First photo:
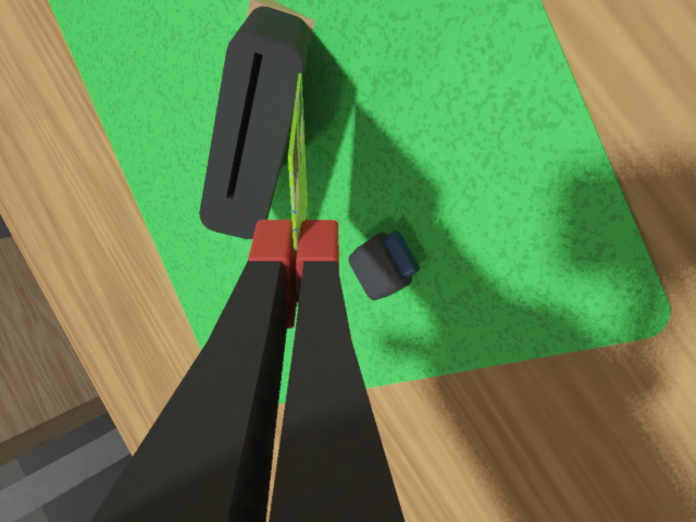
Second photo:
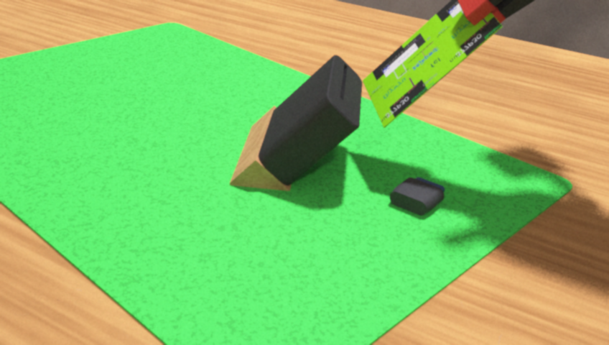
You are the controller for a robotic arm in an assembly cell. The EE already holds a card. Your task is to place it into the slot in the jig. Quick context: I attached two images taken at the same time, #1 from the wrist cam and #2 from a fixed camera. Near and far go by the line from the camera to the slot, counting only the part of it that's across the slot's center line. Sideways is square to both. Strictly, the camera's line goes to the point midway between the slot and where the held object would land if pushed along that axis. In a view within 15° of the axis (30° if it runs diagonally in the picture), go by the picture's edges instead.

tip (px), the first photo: (303, 150)
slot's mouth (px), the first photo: (243, 131)
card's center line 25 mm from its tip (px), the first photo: (302, 175)
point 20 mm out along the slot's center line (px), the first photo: (235, 153)
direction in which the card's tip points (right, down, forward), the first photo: [-0.06, -0.51, 0.86]
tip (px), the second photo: (372, 103)
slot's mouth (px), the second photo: (343, 81)
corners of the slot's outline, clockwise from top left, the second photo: (344, 63), (347, 66), (343, 100), (339, 97)
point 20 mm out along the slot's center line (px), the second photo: (368, 59)
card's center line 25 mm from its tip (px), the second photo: (403, 76)
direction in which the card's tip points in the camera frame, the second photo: [-0.71, 0.62, 0.34]
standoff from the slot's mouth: 3 mm
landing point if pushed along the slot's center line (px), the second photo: (369, 106)
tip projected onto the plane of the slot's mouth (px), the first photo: (304, 147)
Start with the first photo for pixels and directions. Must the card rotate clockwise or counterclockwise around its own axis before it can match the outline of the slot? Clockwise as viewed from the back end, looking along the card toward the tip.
clockwise
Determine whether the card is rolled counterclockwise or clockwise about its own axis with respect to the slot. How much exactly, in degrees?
17.2 deg counterclockwise
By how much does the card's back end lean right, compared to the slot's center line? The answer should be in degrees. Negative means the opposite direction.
0.1
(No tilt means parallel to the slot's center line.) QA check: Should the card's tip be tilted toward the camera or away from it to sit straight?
The tip should be tilted 4.1° toward the camera.
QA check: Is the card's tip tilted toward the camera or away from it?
The tip is tilted 4.1° away from the camera.
